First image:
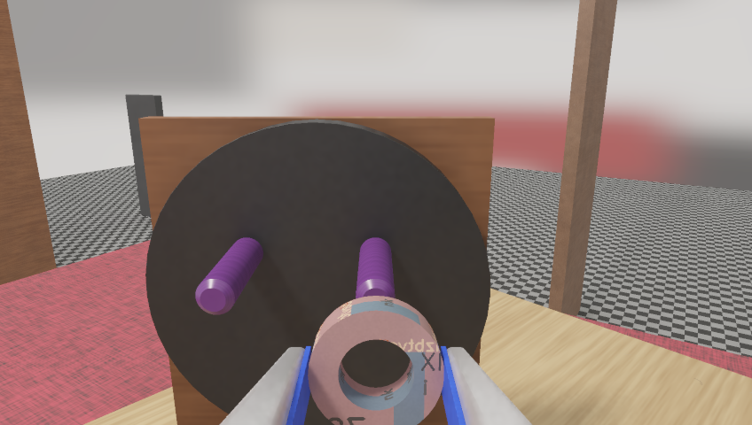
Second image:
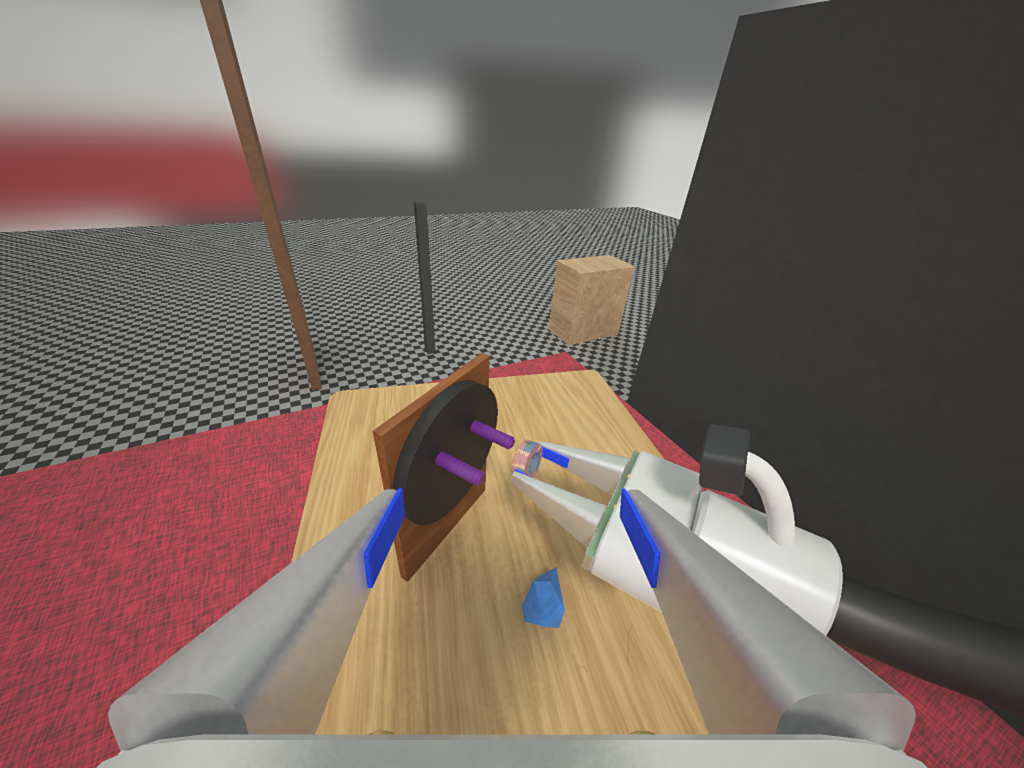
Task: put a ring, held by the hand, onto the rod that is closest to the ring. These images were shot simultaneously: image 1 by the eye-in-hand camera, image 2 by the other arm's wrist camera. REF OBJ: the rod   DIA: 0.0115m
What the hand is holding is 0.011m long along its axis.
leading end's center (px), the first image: (375, 355)
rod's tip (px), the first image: (375, 300)
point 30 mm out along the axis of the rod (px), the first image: (375, 357)
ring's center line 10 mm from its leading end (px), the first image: (376, 372)
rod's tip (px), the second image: (512, 444)
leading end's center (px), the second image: (521, 458)
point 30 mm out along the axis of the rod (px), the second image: (544, 458)
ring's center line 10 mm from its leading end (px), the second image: (531, 462)
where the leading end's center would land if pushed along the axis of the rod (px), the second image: (511, 454)
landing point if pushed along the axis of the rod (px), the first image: (375, 337)
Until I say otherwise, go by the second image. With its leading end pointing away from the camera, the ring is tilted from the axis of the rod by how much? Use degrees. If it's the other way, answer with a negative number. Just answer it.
4
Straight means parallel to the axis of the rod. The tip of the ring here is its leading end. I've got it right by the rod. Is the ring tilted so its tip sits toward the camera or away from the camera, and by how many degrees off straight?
Tip away from the camera, 4°
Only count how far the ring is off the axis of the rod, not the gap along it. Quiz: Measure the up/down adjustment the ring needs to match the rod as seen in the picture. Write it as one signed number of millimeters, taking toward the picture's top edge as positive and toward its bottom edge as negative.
+8.0 mm
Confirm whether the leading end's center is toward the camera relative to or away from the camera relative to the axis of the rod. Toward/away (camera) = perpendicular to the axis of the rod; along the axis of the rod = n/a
away
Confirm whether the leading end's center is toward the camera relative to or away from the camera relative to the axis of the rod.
away
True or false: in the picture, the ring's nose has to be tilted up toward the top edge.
True
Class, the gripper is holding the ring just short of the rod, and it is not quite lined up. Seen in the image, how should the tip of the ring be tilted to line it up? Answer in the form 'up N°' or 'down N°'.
up 5°
